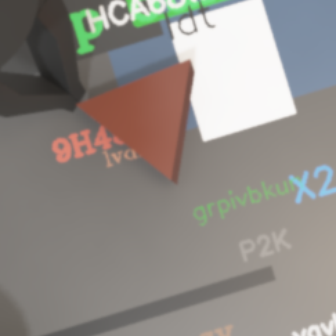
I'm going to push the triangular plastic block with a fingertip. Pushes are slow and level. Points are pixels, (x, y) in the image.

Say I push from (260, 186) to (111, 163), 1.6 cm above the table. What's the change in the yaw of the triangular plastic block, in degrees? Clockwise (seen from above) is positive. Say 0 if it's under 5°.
63
